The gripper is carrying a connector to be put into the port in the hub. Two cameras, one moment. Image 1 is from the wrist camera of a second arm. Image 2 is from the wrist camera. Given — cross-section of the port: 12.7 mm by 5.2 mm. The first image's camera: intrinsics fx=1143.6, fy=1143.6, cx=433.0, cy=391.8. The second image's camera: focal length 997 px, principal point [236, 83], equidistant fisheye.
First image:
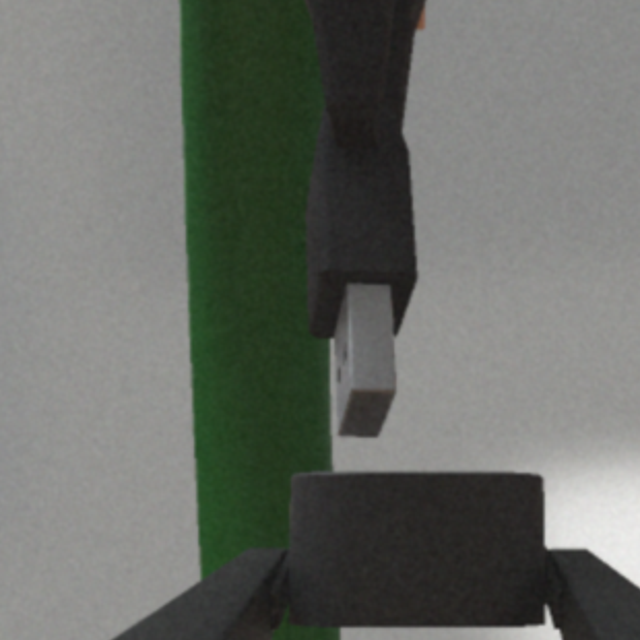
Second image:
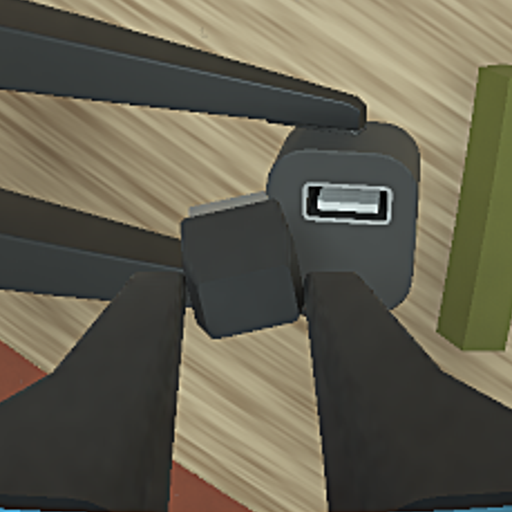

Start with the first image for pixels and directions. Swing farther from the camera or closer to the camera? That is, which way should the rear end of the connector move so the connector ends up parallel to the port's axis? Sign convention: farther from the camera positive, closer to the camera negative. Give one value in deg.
-16
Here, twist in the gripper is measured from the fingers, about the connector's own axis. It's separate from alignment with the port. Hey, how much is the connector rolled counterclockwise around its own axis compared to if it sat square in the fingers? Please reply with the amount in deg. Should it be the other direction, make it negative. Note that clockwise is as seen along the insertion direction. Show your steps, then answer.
Across its tip, its midline runs from [343, 415] to [388, 416]
Square in the fingers, that would run from [343, 417] to [388, 414]
So it's rolled about 12° counterclockwise
Final answer: 12
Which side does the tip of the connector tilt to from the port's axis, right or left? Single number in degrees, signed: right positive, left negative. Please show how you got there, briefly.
Tip at [366, 415]
30 mm back along its center line: [355, 167]
If it were straight, that would be at [368, 130]
The difference has a component of 14.2 px left
At about 9.29 px/mm, that's 14.2 / 9.29 = 1.5 mm
Its rear end leans asin(1.5 / 30) = 3° that way, so its tip points right
Final answer: 3
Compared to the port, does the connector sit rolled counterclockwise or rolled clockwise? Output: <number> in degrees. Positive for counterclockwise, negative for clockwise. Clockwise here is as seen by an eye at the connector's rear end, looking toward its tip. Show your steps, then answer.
Across its tip, its midline runs from [343, 415] to [388, 416]
Matched to the port, that would run from [343, 417] to [388, 414]
So it's rolled about 12° counterclockwise
Final answer: 12
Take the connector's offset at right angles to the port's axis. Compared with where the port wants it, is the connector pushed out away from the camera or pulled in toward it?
Pulled in
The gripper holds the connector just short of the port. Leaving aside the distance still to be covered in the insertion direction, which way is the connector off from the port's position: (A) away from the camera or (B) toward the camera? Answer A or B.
B
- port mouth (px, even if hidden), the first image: [371, 478]
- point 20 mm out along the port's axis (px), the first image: [372, 308]
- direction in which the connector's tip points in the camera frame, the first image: [0.07, 0.91, -0.40]
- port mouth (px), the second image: [347, 203]
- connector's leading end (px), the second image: [229, 212]
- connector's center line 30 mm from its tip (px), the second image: [246, 290]
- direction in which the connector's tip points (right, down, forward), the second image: [-0.08, -0.20, 0.98]
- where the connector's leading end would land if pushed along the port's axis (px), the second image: [236, 199]
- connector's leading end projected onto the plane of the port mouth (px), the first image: [365, 468]
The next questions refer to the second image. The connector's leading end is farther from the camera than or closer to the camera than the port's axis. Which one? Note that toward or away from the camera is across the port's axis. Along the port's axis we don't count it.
farther
